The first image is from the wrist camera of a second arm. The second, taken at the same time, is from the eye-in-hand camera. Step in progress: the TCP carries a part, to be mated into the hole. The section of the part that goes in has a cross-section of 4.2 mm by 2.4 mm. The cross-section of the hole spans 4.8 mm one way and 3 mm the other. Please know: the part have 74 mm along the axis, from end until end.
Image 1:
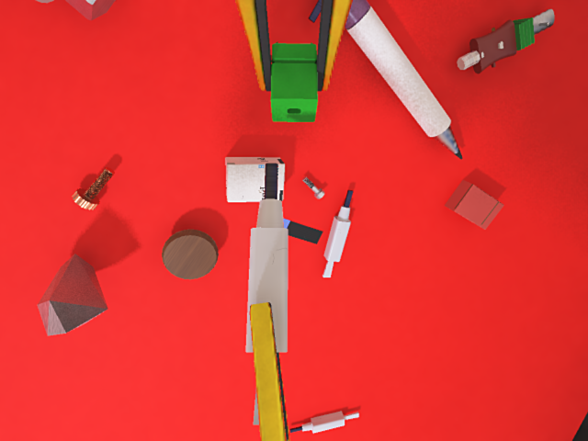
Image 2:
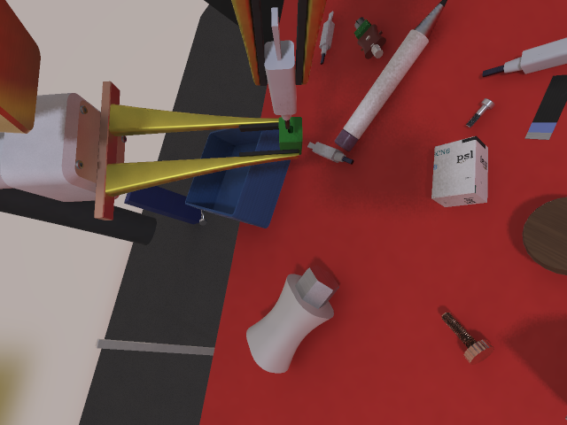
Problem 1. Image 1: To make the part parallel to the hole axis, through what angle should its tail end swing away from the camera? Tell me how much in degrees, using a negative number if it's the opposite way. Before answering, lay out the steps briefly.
Tip at (271, 164)
30 mm back along its center line: (269, 255)
If it were straight, that would be at (269, 255)
The difference has a component of 0.7 px nearer to the camera
At about 0.57 px/mm, that's 0.7 / 0.57 = 1.2 mm
Its tail end leans asin(1.2 / 30) = 2° that way, so its tip points further from the camera
Final answer: 2

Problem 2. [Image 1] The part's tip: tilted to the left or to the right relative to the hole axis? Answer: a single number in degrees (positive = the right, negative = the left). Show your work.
Tip at (271, 164)
30 mm back along its center line: (269, 255)
If it were straight, that would be at (269, 255)
The difference has a component of 0.2 px to the left
At about 3.33 px/mm, that's 0.2 / 3.33 = 0.1 mm
Its tail end leans asin(0.1 / 30) = 0° that way
Final answer: 0
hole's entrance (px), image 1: (293, 111)
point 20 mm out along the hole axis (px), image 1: (293, 163)
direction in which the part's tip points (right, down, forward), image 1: [0.00, -0.95, 0.31]
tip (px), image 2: (287, 125)
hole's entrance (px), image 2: (290, 129)
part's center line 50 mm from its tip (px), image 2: (280, 66)
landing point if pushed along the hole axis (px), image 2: (288, 141)
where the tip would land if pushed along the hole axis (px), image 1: (272, 108)

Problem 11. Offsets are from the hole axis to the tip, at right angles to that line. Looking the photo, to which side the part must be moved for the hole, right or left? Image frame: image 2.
Right

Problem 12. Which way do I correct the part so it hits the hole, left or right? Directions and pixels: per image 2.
right
